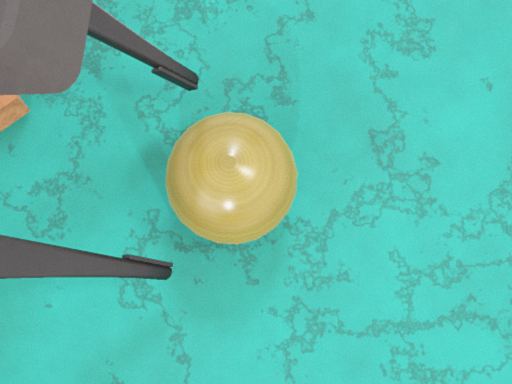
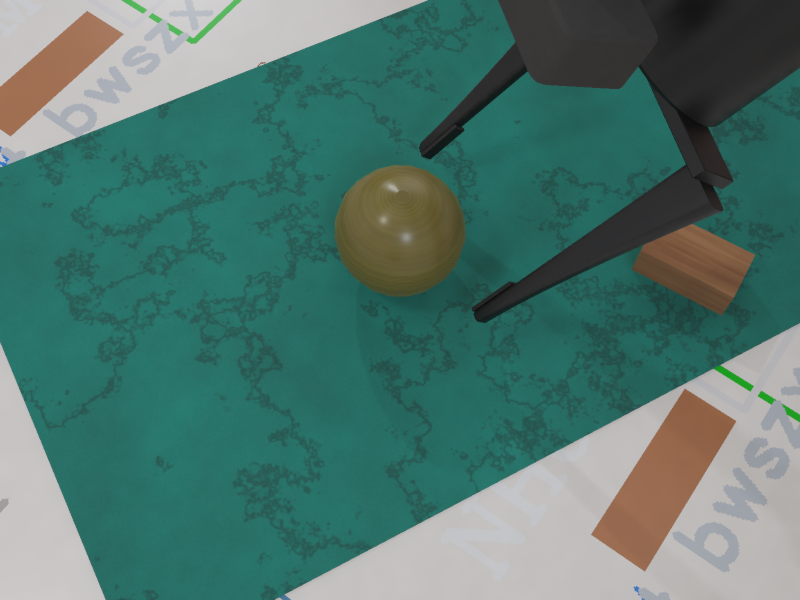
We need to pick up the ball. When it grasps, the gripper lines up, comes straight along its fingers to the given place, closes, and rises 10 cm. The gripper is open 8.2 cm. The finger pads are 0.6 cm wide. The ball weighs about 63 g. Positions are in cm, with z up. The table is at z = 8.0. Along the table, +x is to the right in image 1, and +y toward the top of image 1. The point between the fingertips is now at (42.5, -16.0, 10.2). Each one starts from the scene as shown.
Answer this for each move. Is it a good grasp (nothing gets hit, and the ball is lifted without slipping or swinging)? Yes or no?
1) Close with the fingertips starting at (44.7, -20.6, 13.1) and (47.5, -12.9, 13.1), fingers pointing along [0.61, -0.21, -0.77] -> No
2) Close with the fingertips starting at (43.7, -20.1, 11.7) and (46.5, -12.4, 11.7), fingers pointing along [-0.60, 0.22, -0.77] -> Yes
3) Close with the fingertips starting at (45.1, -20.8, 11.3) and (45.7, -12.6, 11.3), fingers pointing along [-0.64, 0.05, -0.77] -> Yes
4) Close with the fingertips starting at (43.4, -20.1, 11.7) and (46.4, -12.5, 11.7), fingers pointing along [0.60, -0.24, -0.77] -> Yes
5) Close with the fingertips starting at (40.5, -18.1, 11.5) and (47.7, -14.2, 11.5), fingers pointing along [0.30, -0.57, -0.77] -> Yes
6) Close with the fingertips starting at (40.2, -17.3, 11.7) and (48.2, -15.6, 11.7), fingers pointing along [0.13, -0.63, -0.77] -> Yes
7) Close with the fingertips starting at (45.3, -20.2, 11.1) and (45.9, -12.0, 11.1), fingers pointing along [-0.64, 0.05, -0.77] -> Yes
